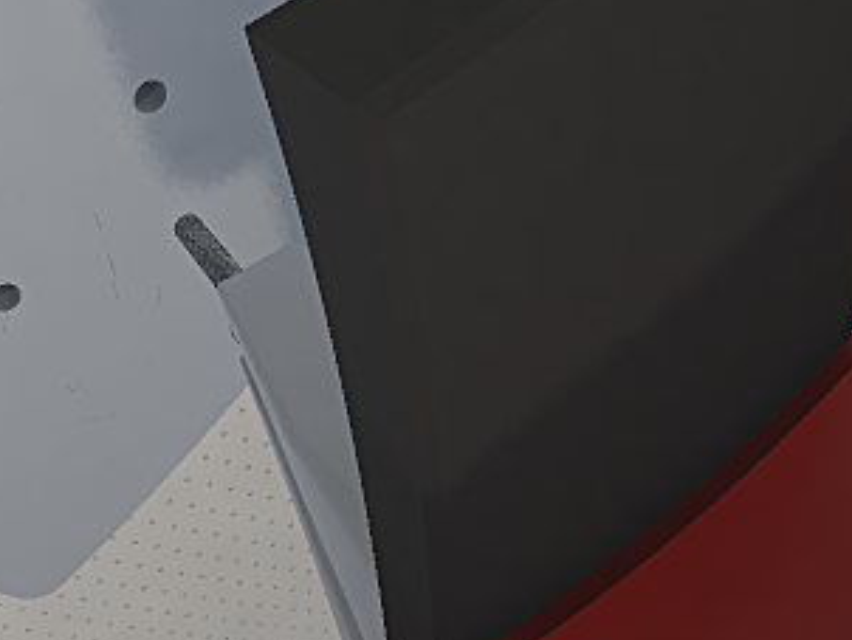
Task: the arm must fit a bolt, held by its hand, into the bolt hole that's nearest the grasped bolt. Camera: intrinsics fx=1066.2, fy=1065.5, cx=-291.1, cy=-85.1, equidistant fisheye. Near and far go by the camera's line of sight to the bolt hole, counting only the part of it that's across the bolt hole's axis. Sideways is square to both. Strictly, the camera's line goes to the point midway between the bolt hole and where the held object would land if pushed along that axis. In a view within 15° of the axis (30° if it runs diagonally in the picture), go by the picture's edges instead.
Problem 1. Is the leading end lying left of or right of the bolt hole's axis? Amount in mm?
Left, 6.0 mm
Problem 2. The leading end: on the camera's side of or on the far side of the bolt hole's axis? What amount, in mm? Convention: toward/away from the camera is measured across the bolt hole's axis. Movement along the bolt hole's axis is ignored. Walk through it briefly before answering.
Leading end at [186, 225], bolt hole at [150, 96]
Gap along the axis ≈ 12.6 mm
Pushed straight in, it lands at [142, 170]
Its miss has a component of 48.5 px away from the camera
Scale that way ≈ 7.45 px/mm
Offset = 48.5 / 7.45 = 6.5 mm
Final answer: Far side, 6.5 mm
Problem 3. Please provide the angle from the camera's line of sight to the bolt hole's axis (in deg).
33°
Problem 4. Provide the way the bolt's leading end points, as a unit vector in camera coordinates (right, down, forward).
[0.00, -0.23, 0.97]
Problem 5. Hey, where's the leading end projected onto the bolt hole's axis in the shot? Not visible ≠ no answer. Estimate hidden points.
[198, 145]
